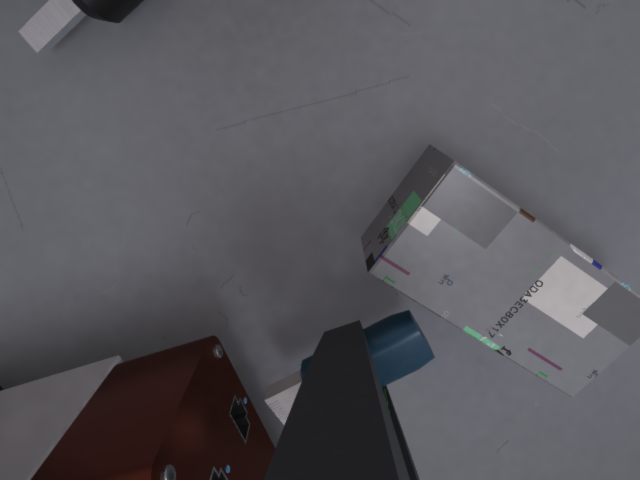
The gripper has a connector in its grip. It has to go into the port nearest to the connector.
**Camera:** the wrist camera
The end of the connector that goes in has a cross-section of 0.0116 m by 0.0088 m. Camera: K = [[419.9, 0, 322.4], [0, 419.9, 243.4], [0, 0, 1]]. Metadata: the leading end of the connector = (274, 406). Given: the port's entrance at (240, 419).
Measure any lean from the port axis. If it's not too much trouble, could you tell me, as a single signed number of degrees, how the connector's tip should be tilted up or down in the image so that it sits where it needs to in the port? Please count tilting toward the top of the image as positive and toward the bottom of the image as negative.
+10°
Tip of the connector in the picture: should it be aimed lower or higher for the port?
higher
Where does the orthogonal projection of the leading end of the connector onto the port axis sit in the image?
(274, 409)
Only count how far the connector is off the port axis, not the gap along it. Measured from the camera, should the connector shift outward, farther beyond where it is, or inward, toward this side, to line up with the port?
Inward
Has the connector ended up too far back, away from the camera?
Yes
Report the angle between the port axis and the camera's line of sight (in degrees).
66°
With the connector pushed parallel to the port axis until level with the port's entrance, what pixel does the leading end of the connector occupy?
(241, 415)
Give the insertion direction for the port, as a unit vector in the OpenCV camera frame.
[-0.94, 0.30, 0.13]
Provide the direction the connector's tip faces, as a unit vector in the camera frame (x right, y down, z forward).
[-0.86, 0.48, 0.17]
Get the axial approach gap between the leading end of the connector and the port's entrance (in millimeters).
12.0 mm
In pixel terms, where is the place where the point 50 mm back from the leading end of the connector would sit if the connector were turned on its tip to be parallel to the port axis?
(423, 366)
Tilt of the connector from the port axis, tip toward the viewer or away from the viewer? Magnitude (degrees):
away, 6°
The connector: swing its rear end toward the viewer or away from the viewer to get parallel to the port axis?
away
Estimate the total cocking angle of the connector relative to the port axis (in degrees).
12°
